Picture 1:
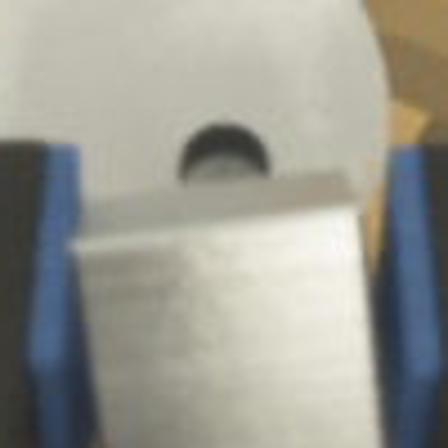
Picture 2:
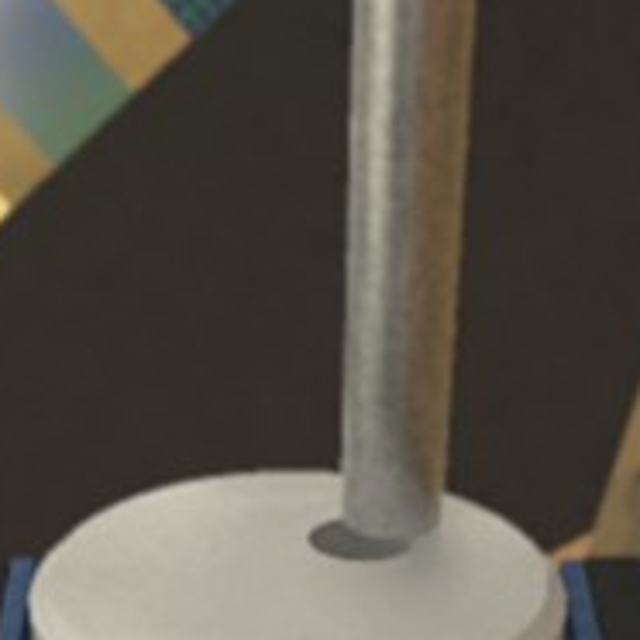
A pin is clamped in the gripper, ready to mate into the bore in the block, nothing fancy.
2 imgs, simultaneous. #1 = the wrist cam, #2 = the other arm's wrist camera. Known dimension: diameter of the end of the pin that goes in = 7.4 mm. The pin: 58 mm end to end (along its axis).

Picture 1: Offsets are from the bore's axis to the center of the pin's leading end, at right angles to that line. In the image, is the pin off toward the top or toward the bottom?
Bottom
